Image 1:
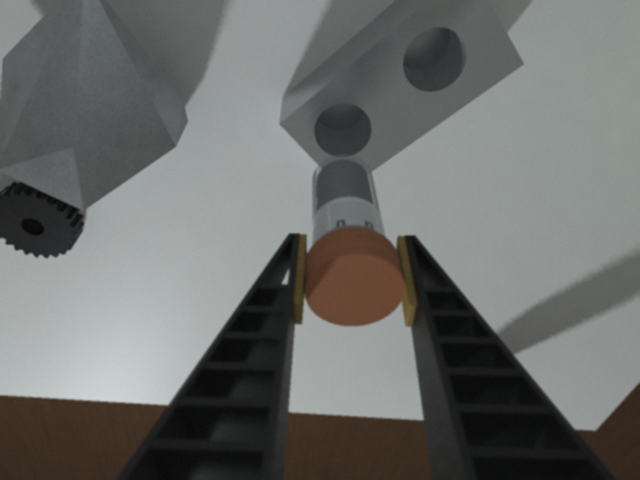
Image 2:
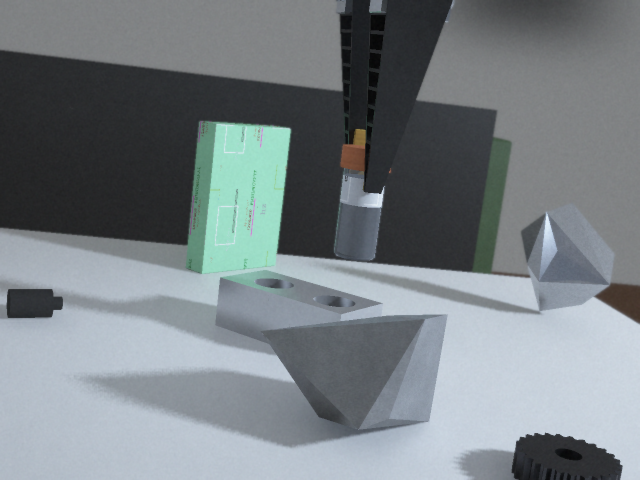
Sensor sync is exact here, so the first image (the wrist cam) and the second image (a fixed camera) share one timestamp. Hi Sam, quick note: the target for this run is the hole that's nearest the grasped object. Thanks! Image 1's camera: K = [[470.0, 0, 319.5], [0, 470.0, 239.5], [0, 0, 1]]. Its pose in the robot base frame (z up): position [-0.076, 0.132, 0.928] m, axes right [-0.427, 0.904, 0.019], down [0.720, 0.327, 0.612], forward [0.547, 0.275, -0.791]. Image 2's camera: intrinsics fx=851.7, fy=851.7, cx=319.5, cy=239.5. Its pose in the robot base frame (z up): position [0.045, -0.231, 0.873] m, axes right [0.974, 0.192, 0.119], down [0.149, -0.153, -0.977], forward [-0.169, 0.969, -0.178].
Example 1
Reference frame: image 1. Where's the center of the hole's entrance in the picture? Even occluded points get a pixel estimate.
x=343, y=131

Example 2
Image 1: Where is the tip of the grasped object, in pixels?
x=342, y=180

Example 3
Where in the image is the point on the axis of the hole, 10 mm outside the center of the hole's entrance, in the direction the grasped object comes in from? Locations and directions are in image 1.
x=344, y=143

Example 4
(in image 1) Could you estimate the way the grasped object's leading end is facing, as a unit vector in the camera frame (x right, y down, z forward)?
[-0.02, -0.61, 0.79]

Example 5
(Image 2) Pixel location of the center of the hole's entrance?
x=334, y=301

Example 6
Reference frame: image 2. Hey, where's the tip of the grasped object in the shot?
x=353, y=256

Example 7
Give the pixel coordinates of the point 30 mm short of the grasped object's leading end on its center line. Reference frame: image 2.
x=361, y=196

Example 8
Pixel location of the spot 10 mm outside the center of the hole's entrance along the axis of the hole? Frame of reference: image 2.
x=337, y=281

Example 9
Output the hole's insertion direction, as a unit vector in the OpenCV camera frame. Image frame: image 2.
[-0.12, 0.98, 0.18]

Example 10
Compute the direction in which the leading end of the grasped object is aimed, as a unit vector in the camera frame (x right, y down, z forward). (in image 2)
[-0.12, 0.98, 0.18]

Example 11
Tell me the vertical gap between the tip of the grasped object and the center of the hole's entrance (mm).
23.6 mm

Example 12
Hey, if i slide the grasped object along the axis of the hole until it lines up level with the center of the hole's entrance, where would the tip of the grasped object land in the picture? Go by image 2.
x=347, y=302

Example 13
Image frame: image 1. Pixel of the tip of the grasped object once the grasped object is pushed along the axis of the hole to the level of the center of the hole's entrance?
x=338, y=147

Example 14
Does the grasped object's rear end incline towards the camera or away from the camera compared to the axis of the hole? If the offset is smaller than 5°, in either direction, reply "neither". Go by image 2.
neither

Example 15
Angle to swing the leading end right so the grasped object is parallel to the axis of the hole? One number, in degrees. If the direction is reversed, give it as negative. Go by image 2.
0
